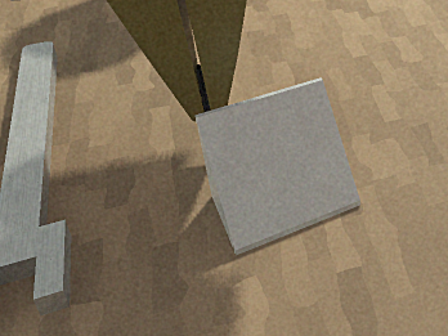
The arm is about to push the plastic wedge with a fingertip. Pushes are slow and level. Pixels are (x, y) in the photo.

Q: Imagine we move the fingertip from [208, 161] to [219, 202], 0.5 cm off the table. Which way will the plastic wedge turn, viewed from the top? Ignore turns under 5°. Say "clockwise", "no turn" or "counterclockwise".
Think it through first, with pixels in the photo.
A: In the photo, it goes mostly down.
The center of mass is at [278, 166]. Projected to the push's height, it's at [280, 184].
The push's line passes left of the center of mass.
Pushing down, left of the center of mass, turns it counterclockwise.
Answer: counterclockwise
